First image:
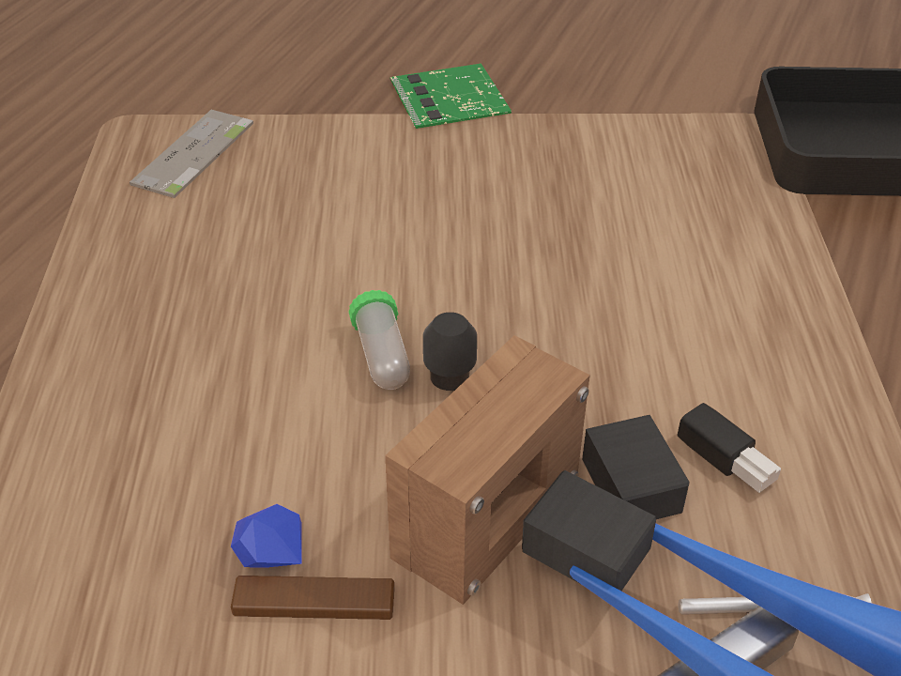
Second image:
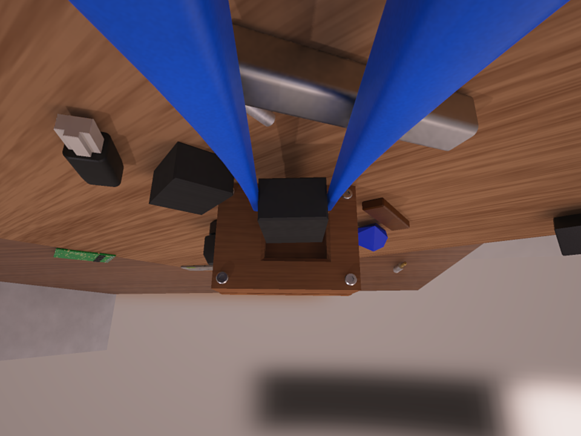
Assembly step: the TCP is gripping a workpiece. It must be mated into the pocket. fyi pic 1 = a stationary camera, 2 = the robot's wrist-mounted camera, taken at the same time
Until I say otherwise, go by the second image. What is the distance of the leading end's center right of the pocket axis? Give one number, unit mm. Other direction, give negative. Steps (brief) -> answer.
Leading end at (293, 225), pocket at (296, 235)
Gap along the axis ≈ 8.9 mm
Pushed straight in, it lands at (293, 230)
Its miss has a component of 3.5 px left
Scale that way ≈ 1.83 px/mm
Offset = 3.5 / 1.83 = 1.9 mm
Answer: -1.9
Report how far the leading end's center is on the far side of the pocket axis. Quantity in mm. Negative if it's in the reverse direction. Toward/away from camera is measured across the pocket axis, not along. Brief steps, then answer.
The second image: leading end at (293, 225), pocket at (296, 235)
The first image: leading end at (541, 509), pocket at (519, 495)
Let g be the gap along the axis, d the offset away from the second image's camera, and s the offset to the right in the second image
s ≈ -1.9 mm
In the second image it looks 5.0 mm out along the axis: 0.26 g + 0.97 d + 0.02 s = 5.0
In the first image it looks 9.5 mm out along the axis: 0.94 g + 0.25 d - 0.23 s = 9.5
Solving: g = 8.9 mm, d = 2.8 mm
Answer: 2.8
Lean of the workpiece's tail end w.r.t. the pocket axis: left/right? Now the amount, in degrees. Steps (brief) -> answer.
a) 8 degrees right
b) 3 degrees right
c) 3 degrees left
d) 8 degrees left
Leading end at (293, 225)
30 mm back along its center line: (292, 205)
If it were straight, that would be at (296, 205)
The difference has a component of 3.4 px left
At about 2.31 px/mm, that's 3.4 / 2.31 = 1.5 mm
Its tail end leans asin(1.5 / 30) = 3° that way, so its leading end points right
Answer: c
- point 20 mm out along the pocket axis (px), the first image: (565, 521)
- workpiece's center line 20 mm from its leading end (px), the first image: (588, 534)
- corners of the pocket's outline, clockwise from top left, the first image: (547, 446), (543, 488), (492, 544), (494, 503)
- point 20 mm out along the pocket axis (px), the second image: (297, 225)
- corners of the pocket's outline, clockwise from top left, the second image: (265, 214), (326, 215), (327, 258), (264, 257)
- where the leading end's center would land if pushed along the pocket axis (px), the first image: (521, 498)
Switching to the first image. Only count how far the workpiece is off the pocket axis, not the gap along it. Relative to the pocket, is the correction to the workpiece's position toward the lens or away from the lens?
Toward the lens
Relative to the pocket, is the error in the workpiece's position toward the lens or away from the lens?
Away from the lens
